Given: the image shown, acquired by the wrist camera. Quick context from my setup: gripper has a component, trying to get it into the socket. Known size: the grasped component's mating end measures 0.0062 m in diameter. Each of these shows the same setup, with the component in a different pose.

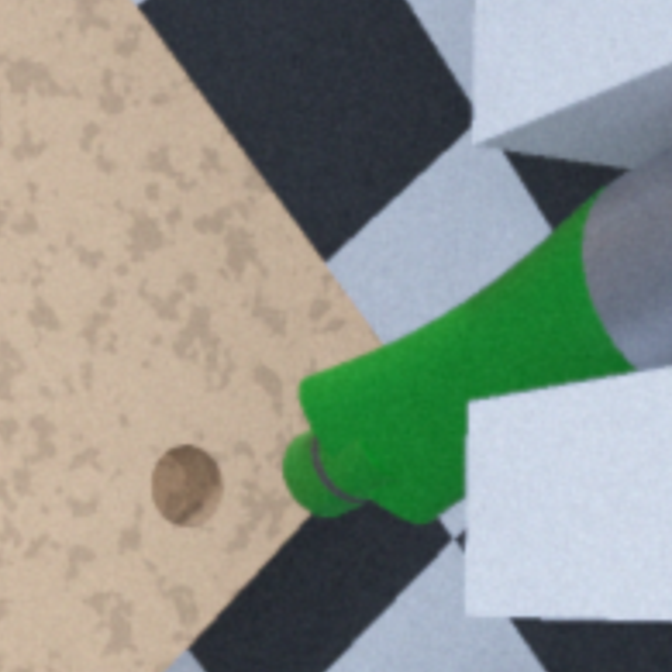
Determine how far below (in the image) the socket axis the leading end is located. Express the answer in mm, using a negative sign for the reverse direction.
0
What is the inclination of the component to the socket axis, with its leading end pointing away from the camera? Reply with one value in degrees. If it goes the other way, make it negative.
-2
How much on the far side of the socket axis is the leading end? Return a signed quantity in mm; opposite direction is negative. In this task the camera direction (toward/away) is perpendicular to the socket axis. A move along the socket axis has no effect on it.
-1

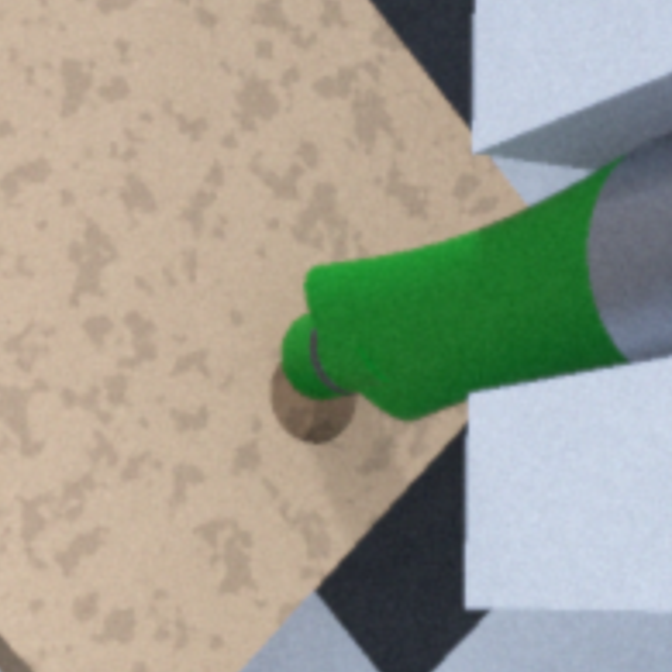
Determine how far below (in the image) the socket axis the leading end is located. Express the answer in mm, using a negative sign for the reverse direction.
-2
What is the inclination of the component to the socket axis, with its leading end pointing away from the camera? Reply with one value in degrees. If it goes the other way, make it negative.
-3
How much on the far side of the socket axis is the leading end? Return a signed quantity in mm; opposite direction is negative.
1

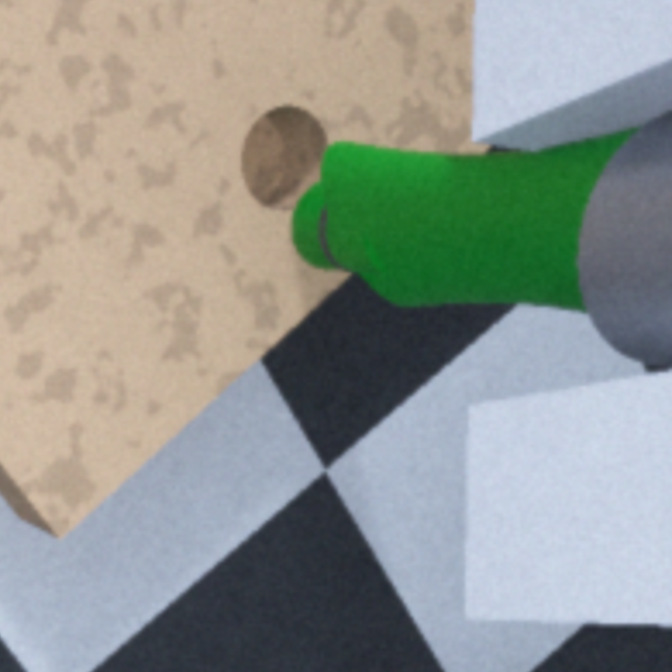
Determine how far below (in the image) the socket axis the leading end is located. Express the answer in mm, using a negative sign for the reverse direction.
4
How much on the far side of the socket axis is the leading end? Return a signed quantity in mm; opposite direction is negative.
3
